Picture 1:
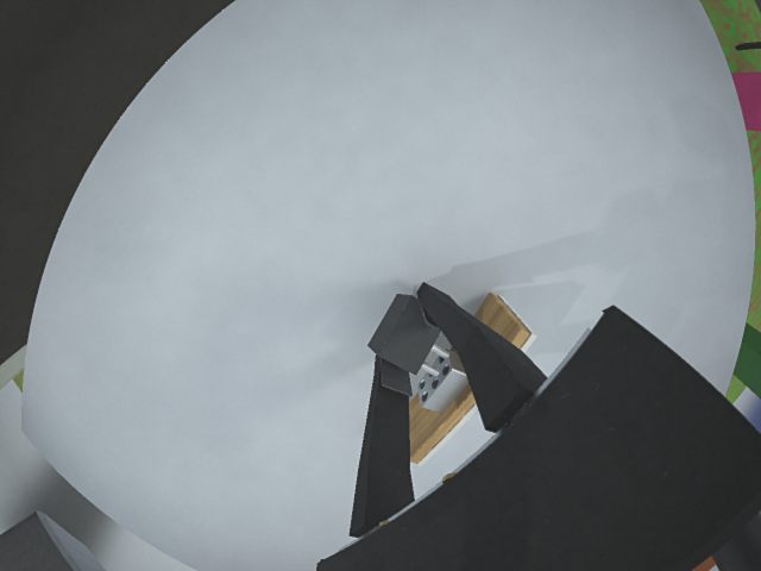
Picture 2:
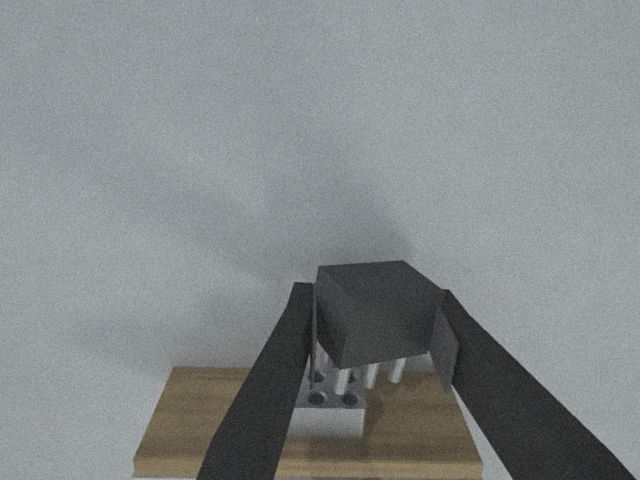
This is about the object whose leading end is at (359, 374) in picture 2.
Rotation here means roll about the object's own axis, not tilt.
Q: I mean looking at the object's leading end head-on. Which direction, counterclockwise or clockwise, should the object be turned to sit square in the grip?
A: counterclockwise

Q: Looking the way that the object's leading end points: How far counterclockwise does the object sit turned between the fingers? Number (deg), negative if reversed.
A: 25.3
